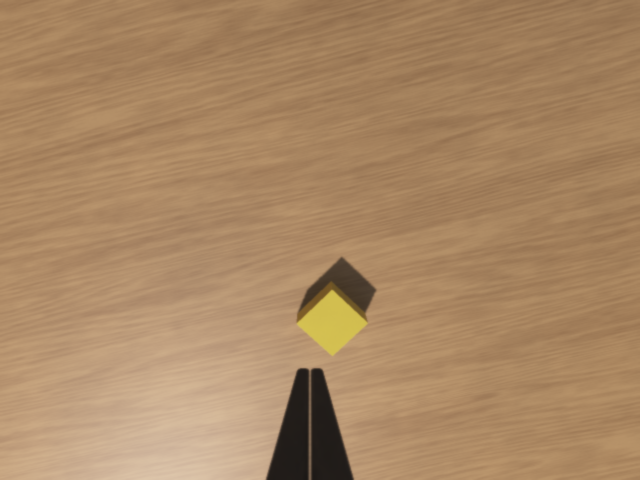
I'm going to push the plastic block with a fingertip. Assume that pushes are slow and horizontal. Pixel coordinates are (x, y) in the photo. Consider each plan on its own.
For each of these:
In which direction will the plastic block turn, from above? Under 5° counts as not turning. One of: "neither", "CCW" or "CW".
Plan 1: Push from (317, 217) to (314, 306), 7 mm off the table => CCW
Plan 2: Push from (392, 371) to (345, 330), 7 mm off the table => neither
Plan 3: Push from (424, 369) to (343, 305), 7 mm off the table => CCW
